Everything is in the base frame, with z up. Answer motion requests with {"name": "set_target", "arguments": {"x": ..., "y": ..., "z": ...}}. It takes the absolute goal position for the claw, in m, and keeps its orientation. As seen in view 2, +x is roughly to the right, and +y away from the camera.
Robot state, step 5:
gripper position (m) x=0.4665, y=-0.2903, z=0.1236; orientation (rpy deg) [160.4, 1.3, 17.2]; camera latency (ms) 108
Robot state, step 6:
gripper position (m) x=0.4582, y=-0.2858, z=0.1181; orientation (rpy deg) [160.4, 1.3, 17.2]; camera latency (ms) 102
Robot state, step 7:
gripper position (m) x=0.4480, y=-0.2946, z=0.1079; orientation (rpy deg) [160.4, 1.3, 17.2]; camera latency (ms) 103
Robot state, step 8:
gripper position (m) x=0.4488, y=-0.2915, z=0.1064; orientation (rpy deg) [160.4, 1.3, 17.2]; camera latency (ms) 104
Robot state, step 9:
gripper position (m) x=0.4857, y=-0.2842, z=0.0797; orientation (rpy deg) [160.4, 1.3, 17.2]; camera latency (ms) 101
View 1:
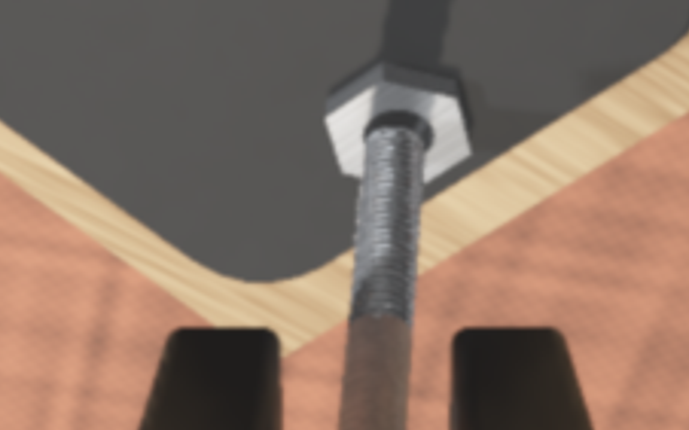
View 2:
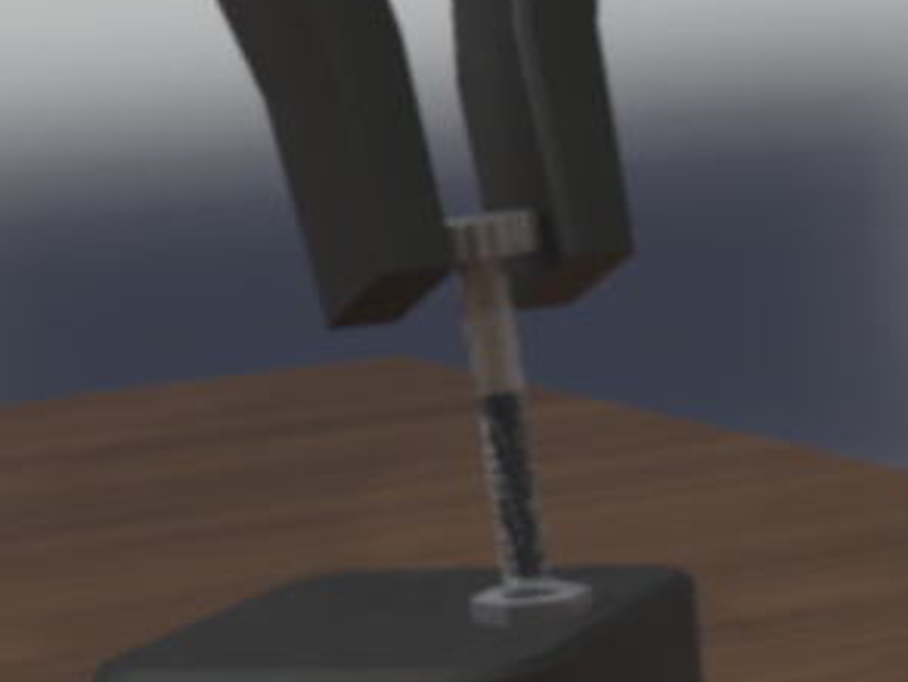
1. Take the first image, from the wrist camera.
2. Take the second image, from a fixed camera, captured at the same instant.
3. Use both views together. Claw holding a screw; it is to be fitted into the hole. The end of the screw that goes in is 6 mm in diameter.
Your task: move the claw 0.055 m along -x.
{"name": "set_target", "arguments": {"x": 0.4307, "y": -0.2842, "z": 0.0797}}
